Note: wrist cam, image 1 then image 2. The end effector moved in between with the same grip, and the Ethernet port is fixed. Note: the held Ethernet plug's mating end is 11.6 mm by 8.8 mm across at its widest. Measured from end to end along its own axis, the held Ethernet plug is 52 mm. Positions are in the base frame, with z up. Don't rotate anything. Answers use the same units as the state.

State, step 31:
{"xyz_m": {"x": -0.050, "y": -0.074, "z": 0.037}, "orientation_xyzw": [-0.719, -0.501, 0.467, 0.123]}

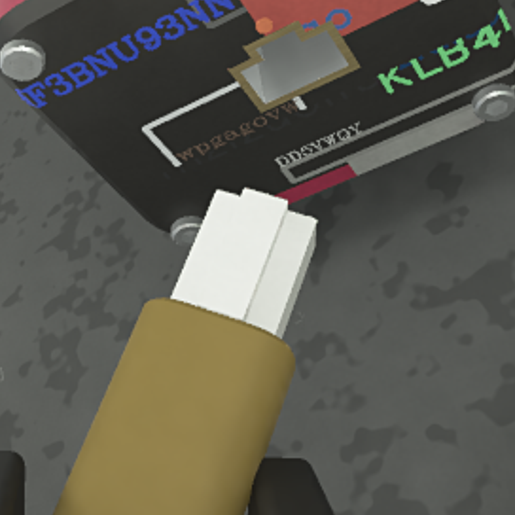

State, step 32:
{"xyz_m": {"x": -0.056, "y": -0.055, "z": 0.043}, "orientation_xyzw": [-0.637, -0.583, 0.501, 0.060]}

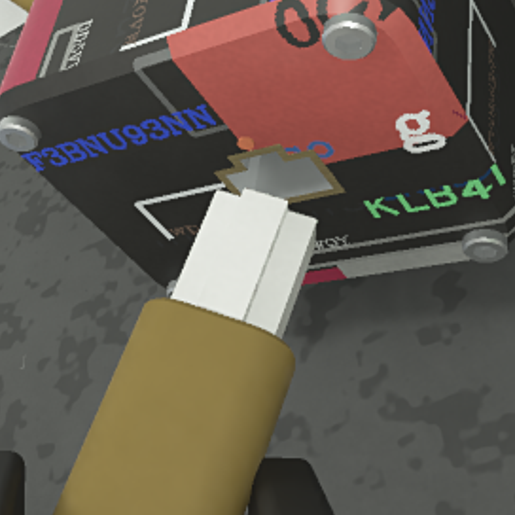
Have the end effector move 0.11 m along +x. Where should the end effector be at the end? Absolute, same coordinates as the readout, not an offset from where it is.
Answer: {"x": 0.054, "y": -0.055, "z": 0.043}
